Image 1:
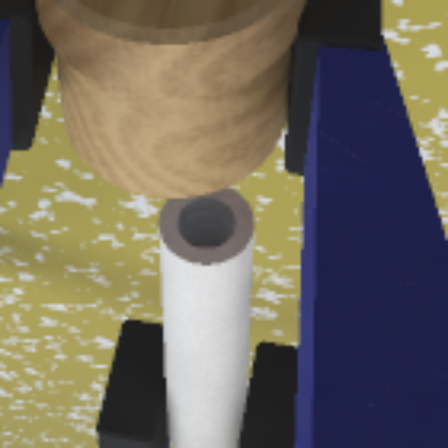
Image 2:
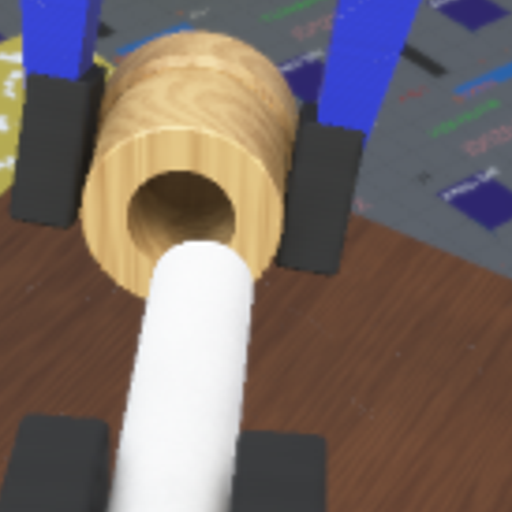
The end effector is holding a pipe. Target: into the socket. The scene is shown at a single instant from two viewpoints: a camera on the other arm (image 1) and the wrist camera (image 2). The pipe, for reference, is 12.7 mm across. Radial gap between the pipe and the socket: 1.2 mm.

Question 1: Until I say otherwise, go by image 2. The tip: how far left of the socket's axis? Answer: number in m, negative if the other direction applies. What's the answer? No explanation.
-0.0041
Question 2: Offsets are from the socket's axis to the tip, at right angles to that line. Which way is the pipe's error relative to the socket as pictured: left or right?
Right
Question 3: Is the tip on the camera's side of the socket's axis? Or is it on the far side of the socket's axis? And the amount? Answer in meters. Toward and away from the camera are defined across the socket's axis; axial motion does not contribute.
Camera's side, 0.0027 m
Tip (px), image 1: (206, 222)
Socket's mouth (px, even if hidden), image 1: (175, 104)
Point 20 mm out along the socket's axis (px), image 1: (177, 193)
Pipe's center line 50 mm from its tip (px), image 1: (207, 393)
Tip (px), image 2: (202, 286)
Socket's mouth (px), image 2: (181, 220)
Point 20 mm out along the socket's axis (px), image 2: (168, 290)
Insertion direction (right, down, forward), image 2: [0.08, -0.56, 0.82]
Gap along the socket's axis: 0.0224 m
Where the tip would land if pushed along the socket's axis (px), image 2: (213, 207)
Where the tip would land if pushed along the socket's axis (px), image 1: (206, 124)
